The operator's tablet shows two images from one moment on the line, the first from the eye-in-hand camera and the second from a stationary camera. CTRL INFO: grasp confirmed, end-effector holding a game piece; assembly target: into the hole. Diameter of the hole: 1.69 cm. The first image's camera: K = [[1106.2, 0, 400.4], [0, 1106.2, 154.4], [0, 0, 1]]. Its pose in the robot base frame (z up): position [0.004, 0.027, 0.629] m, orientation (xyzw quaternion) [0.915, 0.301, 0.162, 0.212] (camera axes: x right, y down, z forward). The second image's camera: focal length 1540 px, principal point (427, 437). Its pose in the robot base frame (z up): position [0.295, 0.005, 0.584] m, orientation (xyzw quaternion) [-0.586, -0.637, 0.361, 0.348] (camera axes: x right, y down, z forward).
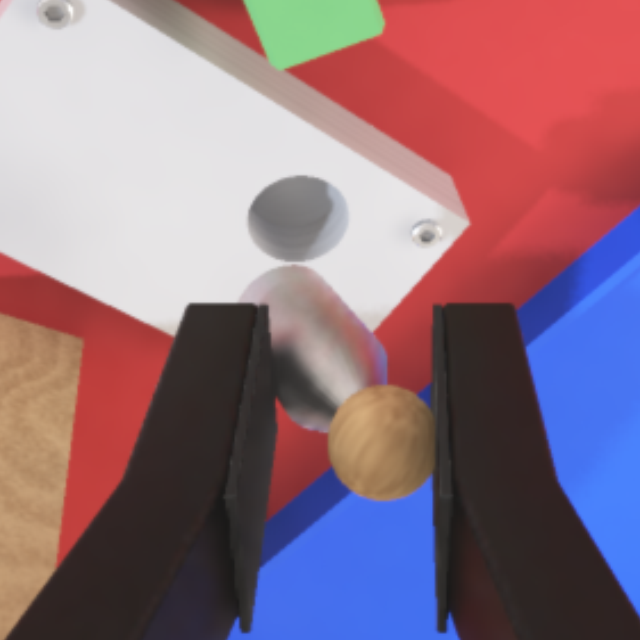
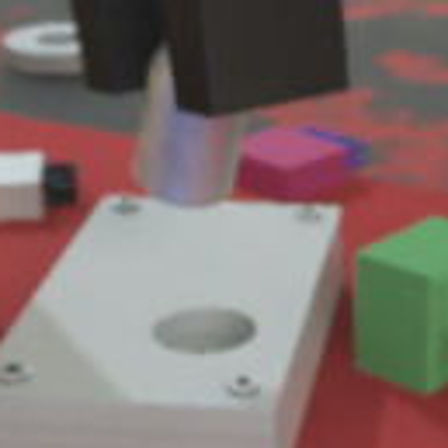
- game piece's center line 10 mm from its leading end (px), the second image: (192, 126)
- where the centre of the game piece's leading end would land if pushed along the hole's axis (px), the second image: (190, 319)
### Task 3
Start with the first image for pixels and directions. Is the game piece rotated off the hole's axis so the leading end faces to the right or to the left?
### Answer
left
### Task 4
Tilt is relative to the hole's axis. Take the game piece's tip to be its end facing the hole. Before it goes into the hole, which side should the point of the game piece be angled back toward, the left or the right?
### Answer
It should be angled back toward the right.
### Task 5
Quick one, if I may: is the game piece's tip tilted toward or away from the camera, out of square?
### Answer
Away
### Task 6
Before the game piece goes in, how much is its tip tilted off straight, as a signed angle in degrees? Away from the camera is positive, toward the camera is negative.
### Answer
+4°
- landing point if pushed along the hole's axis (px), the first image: (270, 222)
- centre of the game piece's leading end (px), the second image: (182, 181)
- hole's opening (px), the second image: (204, 329)
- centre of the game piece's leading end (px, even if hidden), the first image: (281, 310)
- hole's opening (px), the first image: (298, 219)
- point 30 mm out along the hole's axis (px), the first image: (317, 333)
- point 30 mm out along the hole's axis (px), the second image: (194, 150)
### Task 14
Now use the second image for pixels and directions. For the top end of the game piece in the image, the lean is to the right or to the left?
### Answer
right
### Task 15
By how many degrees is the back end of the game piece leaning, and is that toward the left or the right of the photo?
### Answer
12°, toward the right.
